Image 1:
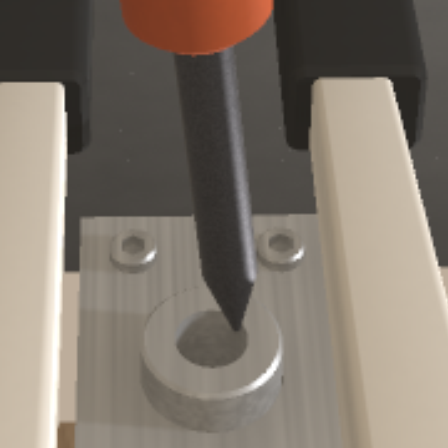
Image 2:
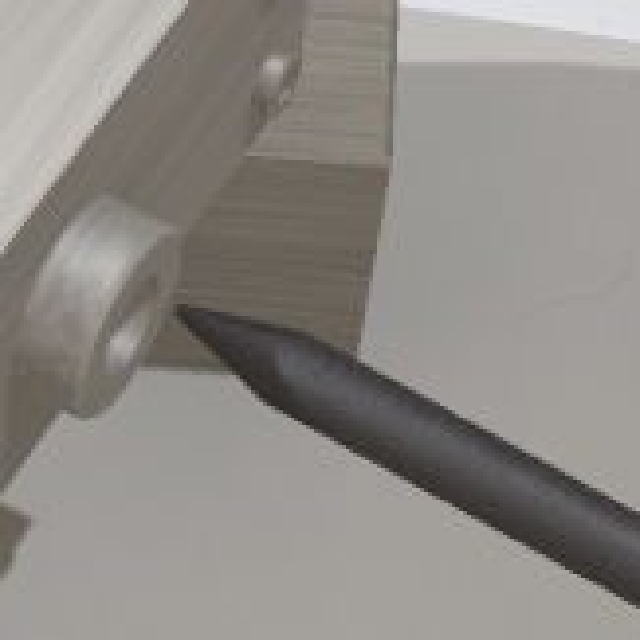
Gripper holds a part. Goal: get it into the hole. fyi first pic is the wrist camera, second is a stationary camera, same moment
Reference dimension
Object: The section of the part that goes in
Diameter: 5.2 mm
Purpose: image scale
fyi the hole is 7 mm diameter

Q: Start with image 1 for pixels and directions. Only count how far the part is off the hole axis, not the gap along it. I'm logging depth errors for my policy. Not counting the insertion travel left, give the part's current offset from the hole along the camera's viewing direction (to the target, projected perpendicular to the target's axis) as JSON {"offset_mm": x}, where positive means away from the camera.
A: {"offset_mm": -1.0}

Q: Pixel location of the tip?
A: (236, 328)

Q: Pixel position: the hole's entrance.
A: (211, 338)

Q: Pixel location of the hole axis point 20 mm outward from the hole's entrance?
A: (212, 184)

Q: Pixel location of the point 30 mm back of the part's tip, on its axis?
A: (207, 87)

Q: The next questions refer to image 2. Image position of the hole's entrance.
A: (132, 326)

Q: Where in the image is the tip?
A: (177, 309)

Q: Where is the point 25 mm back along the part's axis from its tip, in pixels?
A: (525, 498)

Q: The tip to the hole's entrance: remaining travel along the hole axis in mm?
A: 2.6 mm

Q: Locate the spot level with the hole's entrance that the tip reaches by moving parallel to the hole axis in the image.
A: (142, 292)

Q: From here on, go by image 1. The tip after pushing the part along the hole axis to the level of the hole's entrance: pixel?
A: (236, 347)

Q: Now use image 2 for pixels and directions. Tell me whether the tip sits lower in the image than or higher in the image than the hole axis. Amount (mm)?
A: higher, 2.2 mm

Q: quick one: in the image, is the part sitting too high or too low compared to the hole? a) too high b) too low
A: a

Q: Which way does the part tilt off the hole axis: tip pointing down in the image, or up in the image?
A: up

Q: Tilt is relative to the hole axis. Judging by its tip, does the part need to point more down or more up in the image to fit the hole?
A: down
